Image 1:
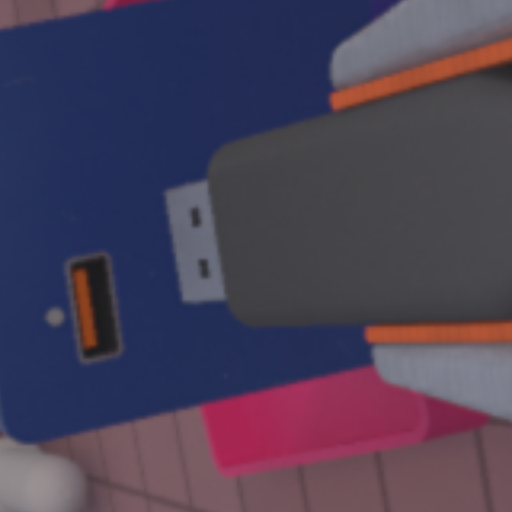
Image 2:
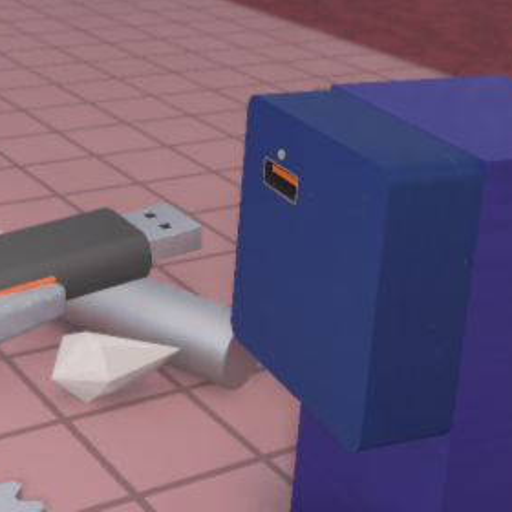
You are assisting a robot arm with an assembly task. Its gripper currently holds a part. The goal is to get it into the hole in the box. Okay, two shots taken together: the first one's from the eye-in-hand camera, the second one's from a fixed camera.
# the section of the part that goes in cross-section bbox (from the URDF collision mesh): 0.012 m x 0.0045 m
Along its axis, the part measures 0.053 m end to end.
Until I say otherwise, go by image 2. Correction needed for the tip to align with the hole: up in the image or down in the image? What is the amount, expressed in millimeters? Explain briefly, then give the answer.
Tip at [185, 224], hole at [280, 179]
Gap along the axis ≈ 24.5 mm
Pushed straight in, it lands at [302, 212]
Its miss has a component of 34.4 px down in the image
Scale that way ≈ 5.25 px/mm
Offset = 34.4 / 5.25 = 6.6 mm
=> up, 6.6 mm

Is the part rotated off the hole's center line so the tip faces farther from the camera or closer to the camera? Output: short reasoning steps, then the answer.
If it were straight, the part would be seen about 66° from end-on
It's seen about 62° from end-on
Its rear end leans 66 - 62 = 4° closer to the camera, so its tip points farther from the camera
=> farther

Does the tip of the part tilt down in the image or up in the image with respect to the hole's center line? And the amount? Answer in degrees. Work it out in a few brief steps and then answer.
Tip at [185, 224]
30 mm back along its center line: [34, 266]
If it were straight, that would be at [26, 241]
The difference has a component of 24.8 px down in the image
At about 5.93 px/mm, that's 24.8 / 5.93 = 4.2 mm
Its rear end leans asin(4.2 / 30) = 8° that way, so its tip points up in the image
=> up, 8 degrees

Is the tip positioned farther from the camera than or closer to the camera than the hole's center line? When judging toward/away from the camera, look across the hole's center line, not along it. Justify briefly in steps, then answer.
Image 2: tip at [185, 224], hole at [280, 179]
Image 1: tip at [192, 243], hole at [94, 308]
Let g be the gap along the axis, d the offset away from image 2's camera, and s the offset downward in image 2
s ≈ 6.6 mm
In image 2 it looks 17.9 mm out along the axis: 0.87 g + 0.48 d - 0.01 s = 17.9
In image 1 it looks -9.6 mm across the axis (down is positive): 0.61 d - 0.79 s = -9.6
Solving: g = 24.6 mm, d = -7.2 mm
=> closer

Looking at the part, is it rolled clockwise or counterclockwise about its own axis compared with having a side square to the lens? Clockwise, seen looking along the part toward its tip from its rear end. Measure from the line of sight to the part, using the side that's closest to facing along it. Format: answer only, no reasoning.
clockwise
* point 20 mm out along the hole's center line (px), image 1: [157, 329]
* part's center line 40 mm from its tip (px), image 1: [448, 203]
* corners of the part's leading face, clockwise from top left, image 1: [163, 190], [202, 182], [220, 295], [182, 303]
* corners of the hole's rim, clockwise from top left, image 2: [266, 158], [297, 178], [295, 202], [264, 181]
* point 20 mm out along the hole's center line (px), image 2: [187, 188]
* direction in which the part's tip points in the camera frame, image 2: [0.87, -0.17, 0.46]
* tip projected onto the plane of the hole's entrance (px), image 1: [108, 229]

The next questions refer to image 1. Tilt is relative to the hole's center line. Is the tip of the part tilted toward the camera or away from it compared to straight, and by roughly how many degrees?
Toward the camera, 2°

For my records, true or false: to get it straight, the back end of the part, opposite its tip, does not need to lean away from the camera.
True

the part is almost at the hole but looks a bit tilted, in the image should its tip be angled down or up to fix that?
its tip should be angled up.

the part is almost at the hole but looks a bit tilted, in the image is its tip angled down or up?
its tip is angled down.
